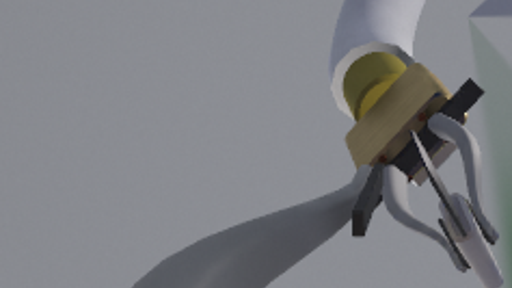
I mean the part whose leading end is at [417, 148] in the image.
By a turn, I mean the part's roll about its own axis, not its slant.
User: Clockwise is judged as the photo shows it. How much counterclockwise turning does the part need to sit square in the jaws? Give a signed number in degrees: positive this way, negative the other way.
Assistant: 17

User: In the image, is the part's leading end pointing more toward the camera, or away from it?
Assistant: Toward

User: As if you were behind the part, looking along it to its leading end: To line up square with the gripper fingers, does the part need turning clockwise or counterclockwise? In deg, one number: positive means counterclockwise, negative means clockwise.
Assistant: -17

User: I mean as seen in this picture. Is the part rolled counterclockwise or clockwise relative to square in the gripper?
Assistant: Clockwise
